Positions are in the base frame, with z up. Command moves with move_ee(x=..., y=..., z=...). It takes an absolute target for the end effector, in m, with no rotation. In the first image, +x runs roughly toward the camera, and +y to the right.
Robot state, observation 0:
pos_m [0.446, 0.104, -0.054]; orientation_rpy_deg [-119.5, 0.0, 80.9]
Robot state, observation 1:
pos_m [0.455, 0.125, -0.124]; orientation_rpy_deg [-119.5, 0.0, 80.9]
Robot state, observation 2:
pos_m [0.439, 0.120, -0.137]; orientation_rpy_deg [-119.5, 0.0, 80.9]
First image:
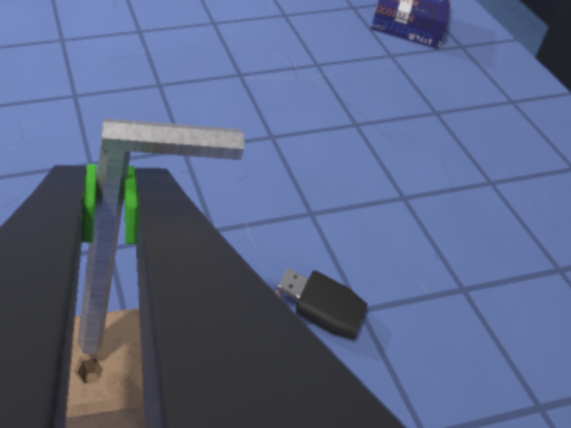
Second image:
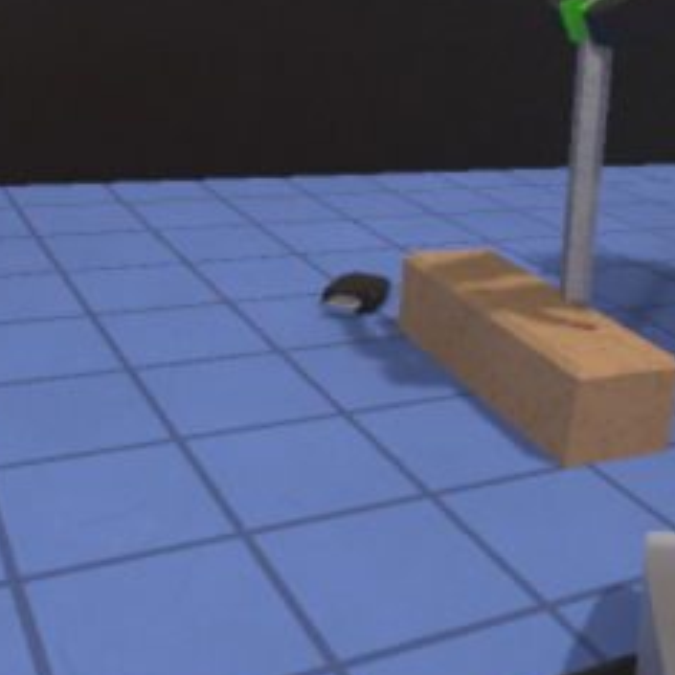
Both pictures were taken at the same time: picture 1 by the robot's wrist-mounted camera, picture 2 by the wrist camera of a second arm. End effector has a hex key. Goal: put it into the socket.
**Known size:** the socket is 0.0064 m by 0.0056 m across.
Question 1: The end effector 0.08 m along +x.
move_ee(x=0.519, y=0.120, z=-0.137)

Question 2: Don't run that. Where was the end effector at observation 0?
[0.446, 0.104, -0.054]

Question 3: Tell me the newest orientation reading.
[-119.5, 0.0, 80.9]
